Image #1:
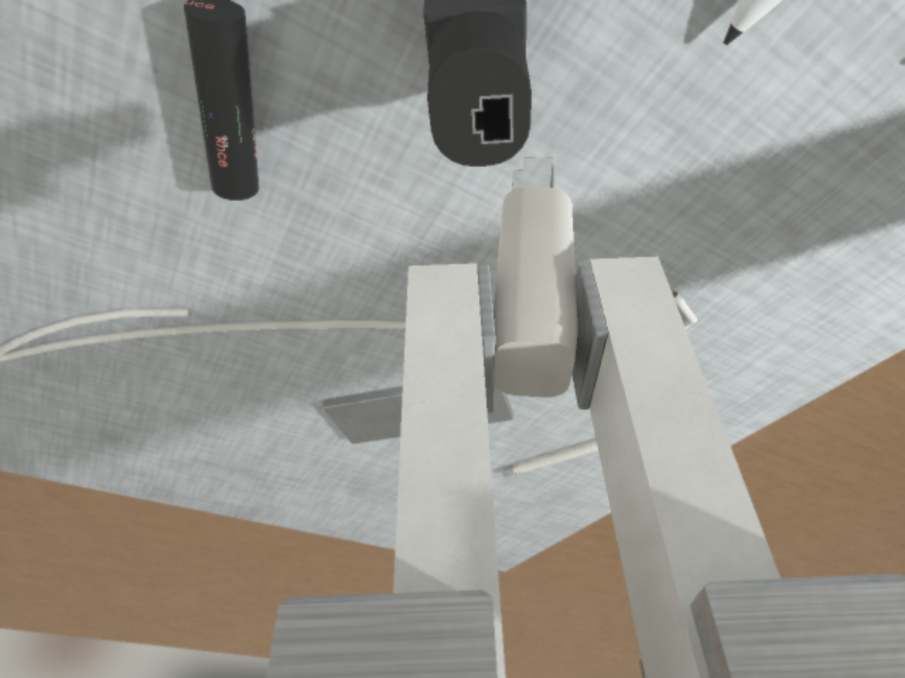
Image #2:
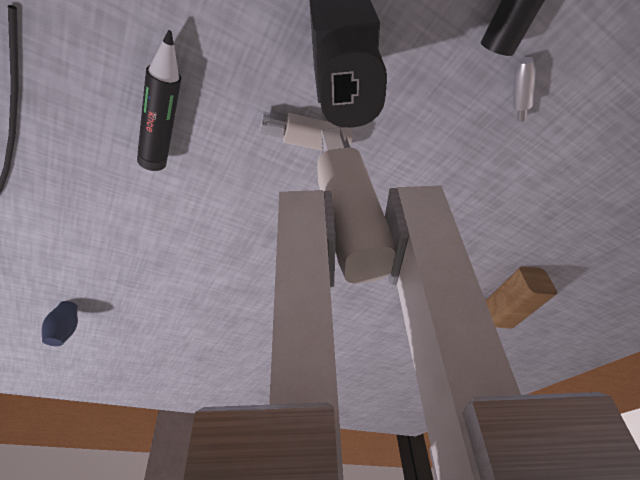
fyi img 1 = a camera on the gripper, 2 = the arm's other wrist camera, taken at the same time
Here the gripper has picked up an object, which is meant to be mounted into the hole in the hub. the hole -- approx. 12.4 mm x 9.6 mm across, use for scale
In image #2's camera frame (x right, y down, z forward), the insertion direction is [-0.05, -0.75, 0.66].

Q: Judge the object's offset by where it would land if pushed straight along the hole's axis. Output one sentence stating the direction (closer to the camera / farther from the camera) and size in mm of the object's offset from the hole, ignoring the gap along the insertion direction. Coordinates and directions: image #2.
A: The object is 1.5 mm farther from the camera.

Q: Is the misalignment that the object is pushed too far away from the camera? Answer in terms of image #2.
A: Yes

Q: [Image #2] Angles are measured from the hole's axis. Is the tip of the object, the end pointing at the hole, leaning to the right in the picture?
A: No

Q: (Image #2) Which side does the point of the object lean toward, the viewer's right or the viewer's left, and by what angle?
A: The viewer's left, 6°

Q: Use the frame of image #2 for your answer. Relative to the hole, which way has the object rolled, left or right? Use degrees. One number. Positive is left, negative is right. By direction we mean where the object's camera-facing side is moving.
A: -3

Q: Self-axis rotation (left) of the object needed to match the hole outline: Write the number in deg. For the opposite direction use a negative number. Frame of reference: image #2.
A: 3

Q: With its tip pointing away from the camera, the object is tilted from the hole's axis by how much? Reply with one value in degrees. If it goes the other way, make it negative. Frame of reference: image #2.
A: -1

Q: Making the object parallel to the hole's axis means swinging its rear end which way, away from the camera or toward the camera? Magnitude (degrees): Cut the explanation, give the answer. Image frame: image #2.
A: 1° toward
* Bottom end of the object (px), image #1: (536, 178)
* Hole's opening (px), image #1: (496, 119)
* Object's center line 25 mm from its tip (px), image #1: (535, 248)
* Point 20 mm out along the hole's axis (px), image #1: (500, 160)
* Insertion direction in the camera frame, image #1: [-0.01, -0.76, 0.65]
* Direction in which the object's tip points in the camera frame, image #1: [0.09, -0.75, 0.65]
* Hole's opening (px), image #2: (342, 88)
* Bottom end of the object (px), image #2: (330, 142)
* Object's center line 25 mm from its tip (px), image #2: (344, 187)
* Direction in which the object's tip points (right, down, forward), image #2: [-0.15, -0.75, 0.65]
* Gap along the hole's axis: 32.8 mm
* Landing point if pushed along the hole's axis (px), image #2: (324, 96)
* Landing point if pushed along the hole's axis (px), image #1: (525, 109)
